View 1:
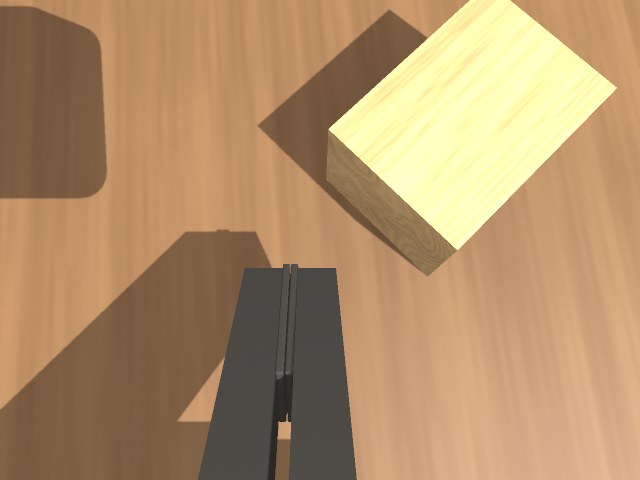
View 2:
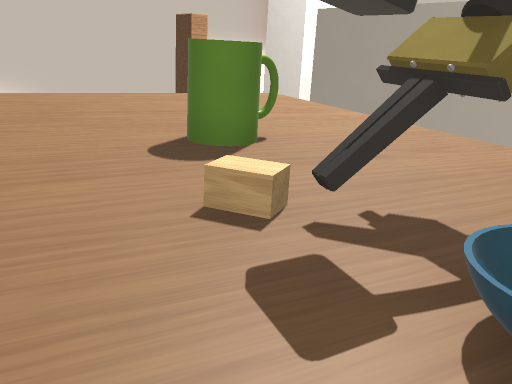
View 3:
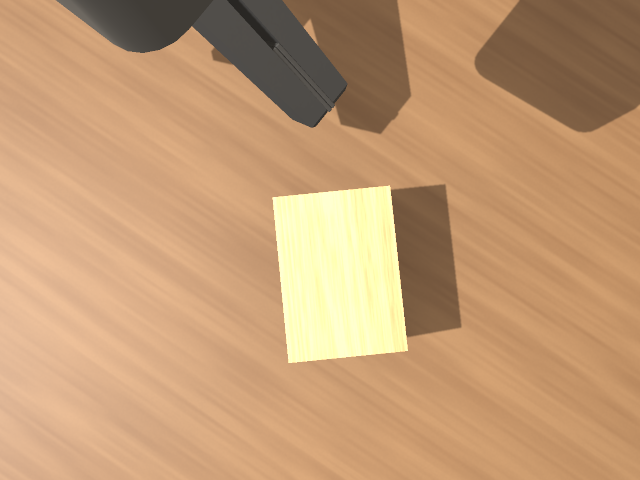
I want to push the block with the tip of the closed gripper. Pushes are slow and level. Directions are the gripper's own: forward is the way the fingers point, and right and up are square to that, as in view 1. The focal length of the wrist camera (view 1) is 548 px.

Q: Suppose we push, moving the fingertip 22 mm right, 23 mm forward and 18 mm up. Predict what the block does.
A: It slides, and turns clockwise by about 5° (seen from above).

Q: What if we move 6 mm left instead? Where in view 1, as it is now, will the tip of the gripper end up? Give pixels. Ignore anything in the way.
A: [260, 287]
